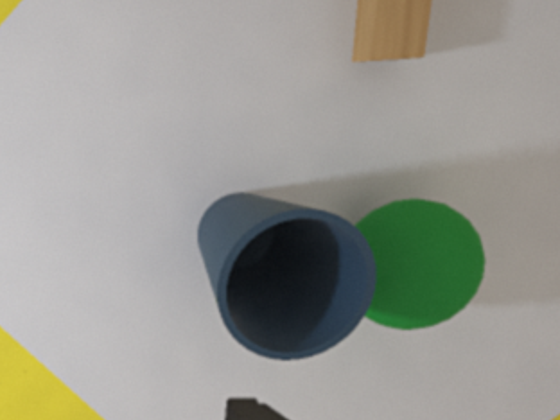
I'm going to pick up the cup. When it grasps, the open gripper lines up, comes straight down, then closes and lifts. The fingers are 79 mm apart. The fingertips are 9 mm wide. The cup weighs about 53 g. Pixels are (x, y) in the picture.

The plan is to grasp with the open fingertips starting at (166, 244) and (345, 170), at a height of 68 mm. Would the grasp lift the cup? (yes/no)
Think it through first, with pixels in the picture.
Way in: clear.
The fingers overlap it by 31 mm from their tips.
They meet a corner or a slope.
That's too steep for friction to hold.
Answer: no
